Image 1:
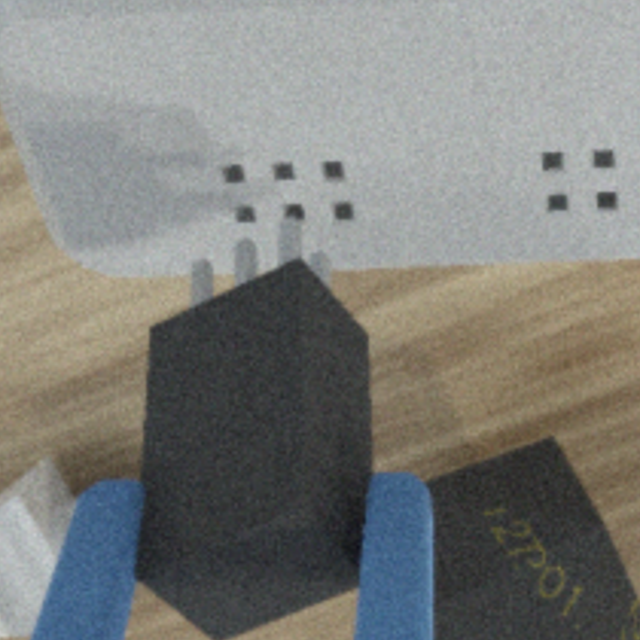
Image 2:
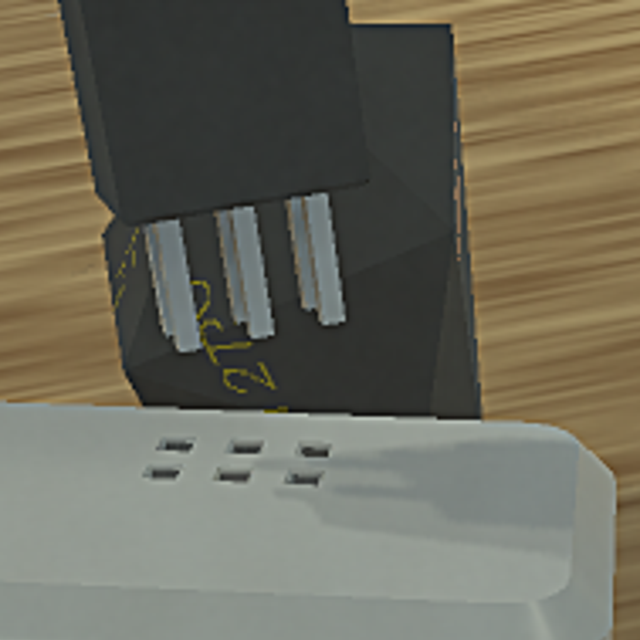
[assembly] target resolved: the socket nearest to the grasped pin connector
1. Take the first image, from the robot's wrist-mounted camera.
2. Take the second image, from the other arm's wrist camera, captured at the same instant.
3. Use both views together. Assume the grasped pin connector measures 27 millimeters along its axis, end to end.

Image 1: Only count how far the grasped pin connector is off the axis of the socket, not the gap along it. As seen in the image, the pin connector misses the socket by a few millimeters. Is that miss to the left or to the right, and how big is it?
To the left, 1 mm
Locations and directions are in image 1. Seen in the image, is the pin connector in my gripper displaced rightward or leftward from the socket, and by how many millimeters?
Leftward, 1 mm
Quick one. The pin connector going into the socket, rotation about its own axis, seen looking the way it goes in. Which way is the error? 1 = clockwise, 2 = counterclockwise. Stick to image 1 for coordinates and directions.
2
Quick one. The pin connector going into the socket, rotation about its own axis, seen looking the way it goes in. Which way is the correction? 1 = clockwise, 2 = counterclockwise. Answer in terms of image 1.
1
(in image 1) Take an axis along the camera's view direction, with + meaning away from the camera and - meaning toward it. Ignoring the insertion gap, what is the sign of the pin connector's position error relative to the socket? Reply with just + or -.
+
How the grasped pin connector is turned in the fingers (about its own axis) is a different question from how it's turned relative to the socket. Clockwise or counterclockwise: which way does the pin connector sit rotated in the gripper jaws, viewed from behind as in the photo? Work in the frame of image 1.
Counterclockwise
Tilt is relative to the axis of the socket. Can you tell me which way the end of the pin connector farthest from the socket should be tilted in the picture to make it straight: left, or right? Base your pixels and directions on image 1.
Left
